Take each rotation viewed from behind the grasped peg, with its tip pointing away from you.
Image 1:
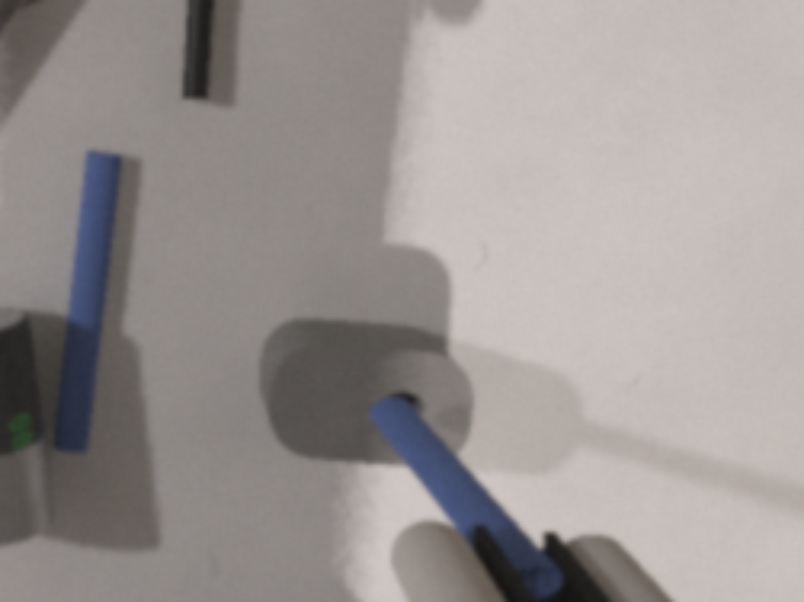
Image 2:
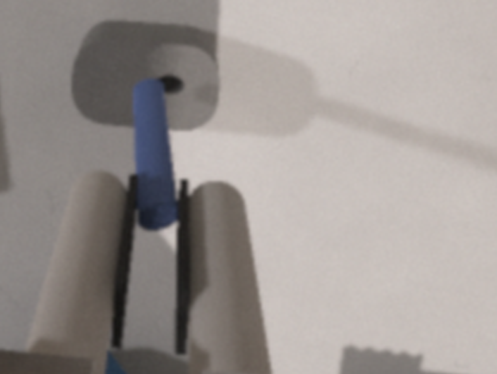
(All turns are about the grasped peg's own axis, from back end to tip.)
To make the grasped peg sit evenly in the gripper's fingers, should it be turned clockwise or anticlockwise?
clockwise
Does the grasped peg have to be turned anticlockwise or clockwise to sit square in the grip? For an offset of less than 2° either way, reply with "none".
clockwise
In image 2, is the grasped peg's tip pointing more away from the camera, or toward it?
away
